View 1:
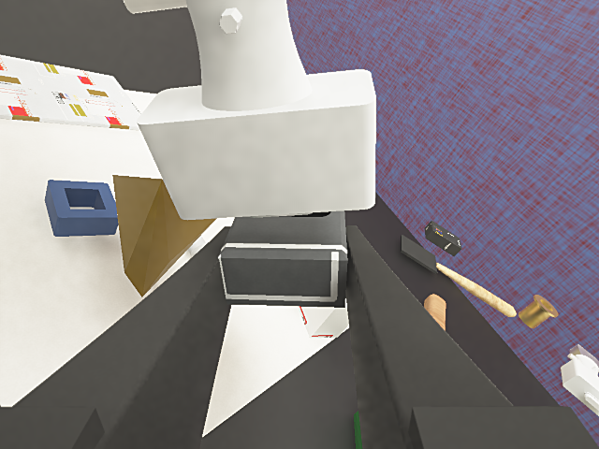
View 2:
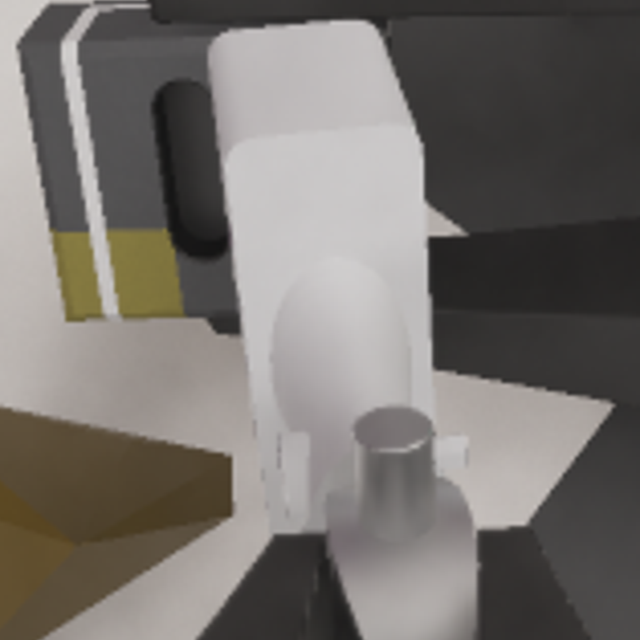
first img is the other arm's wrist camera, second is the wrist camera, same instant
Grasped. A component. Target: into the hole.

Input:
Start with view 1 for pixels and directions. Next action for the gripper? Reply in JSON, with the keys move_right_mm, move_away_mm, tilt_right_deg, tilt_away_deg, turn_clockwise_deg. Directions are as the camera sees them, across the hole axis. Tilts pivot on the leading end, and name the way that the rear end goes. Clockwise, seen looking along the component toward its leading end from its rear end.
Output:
{"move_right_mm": 4.0, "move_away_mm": 12.5, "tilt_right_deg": 6, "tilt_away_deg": 9, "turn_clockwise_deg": 0}

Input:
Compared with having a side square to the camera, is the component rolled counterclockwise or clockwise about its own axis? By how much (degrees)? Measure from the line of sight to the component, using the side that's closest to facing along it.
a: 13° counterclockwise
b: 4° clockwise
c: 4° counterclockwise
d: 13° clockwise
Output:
d
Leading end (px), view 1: [280, 210]
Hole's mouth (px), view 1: [295, 210]
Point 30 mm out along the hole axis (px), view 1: [291, 107]
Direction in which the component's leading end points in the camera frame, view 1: [0.12, 0.73, 0.67]
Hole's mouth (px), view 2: [193, 174]
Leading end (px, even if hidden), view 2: [307, 217]
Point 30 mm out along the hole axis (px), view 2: [149, 288]
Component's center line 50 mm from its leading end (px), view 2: [370, 490]
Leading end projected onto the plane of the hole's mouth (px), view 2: [312, 191]
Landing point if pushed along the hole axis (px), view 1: [282, 234]

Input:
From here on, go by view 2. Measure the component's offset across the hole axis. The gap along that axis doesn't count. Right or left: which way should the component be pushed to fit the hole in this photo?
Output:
It should be pushed to the left.

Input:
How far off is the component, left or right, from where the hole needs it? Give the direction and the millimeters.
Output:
13 mm right

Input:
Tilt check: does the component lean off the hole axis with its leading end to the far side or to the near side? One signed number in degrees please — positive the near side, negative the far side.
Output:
1
